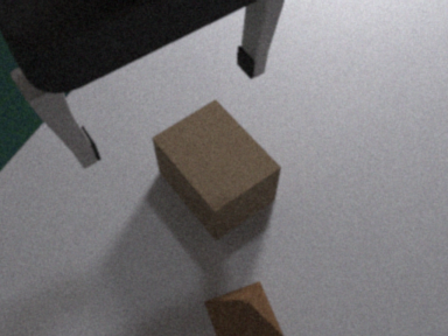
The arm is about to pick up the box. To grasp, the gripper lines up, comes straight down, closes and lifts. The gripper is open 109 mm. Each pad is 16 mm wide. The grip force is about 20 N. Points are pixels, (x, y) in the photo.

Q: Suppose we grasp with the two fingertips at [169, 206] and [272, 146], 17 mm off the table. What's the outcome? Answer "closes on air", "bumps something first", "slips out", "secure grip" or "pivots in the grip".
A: secure grip
